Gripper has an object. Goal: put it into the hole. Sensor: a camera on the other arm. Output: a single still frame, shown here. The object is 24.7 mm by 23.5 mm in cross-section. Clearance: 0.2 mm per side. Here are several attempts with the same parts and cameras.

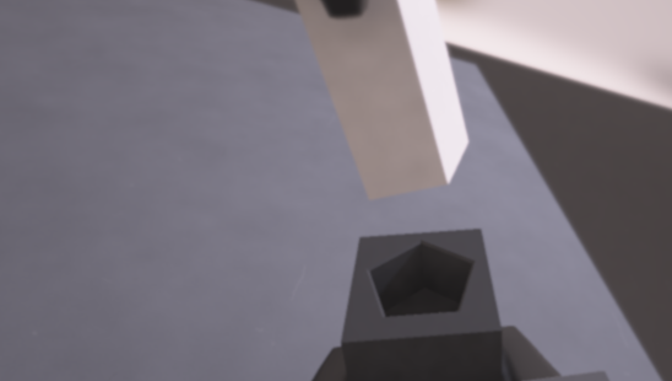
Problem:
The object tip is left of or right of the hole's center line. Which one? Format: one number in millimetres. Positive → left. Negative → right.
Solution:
0.0

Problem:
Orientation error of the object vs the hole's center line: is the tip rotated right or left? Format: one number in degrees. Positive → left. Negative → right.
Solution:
-10.5
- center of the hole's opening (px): [421, 277]

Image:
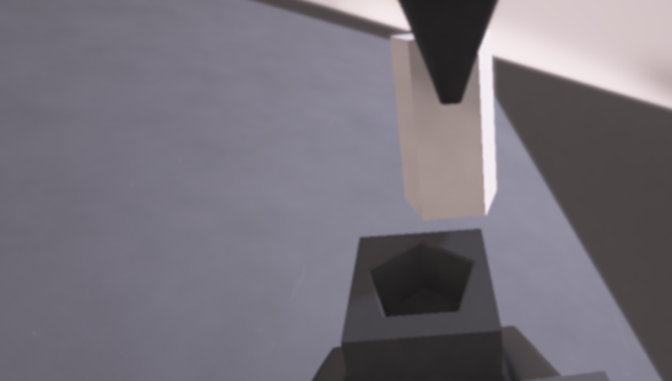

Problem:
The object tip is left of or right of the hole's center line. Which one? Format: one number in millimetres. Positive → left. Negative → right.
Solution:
-8.8

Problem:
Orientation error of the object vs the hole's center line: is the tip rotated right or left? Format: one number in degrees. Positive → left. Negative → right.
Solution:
-0.3
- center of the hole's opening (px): [421, 277]

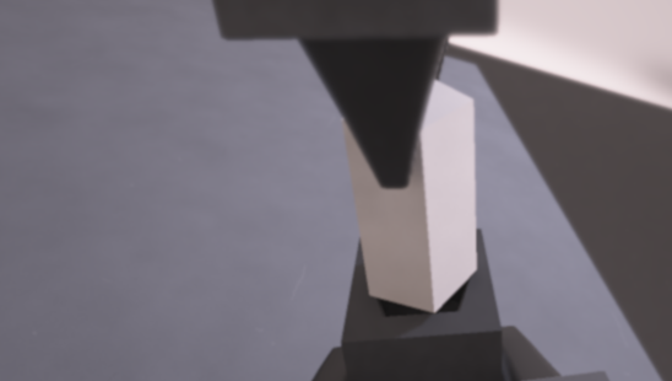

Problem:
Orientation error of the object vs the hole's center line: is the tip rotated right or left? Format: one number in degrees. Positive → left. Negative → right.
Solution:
0.0
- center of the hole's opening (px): [421, 277]

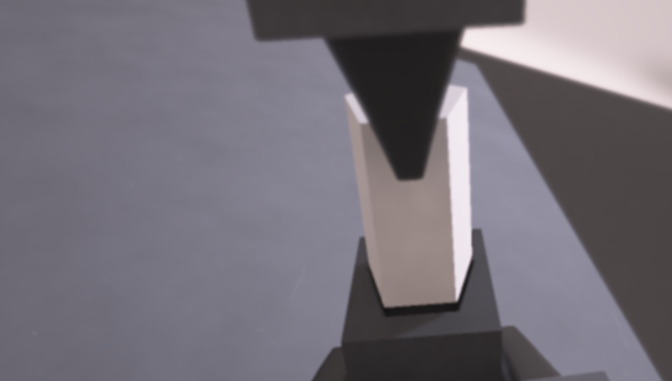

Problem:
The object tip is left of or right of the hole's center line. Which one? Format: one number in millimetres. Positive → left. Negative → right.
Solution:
0.0

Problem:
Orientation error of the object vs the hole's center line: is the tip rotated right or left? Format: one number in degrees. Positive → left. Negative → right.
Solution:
0.0
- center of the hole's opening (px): [421, 277]

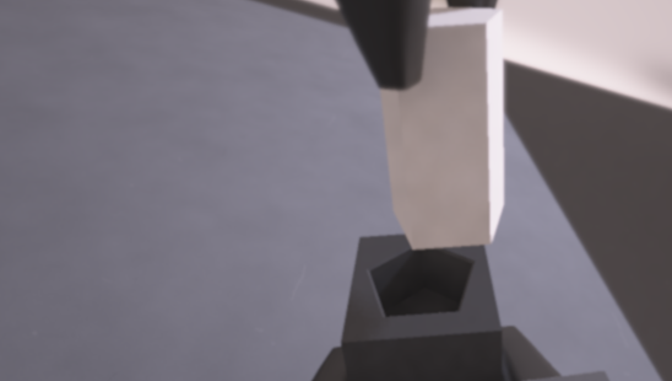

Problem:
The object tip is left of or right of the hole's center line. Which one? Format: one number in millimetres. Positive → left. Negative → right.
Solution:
-7.3

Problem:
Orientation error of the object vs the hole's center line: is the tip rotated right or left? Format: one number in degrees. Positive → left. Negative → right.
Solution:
-0.1
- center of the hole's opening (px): [421, 277]

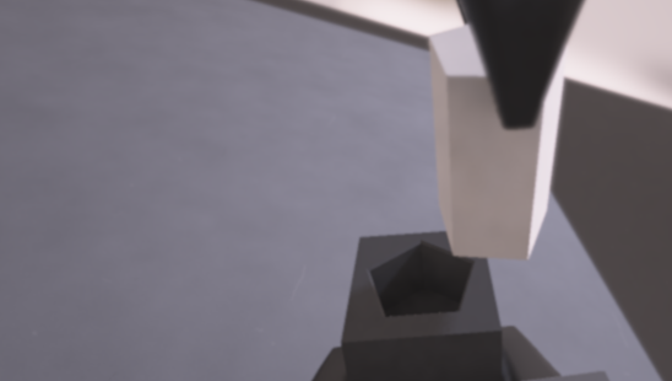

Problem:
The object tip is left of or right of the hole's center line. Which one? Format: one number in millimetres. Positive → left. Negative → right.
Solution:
-16.8

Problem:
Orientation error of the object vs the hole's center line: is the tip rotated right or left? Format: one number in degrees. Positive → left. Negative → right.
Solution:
0.5
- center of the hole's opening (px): [421, 277]

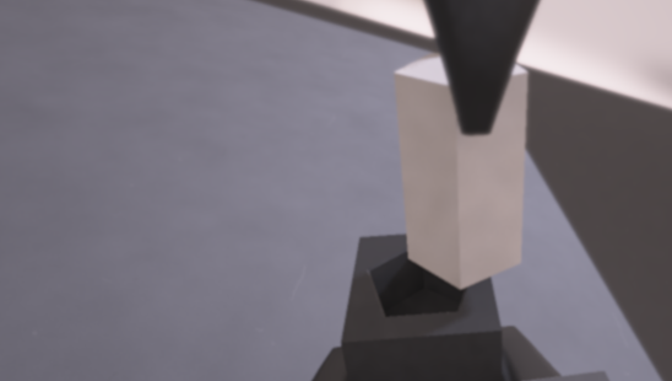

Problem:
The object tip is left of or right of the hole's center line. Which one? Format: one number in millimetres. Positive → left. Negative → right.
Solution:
-10.6

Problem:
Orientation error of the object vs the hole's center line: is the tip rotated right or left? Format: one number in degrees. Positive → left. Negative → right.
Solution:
0.9
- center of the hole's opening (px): [421, 277]
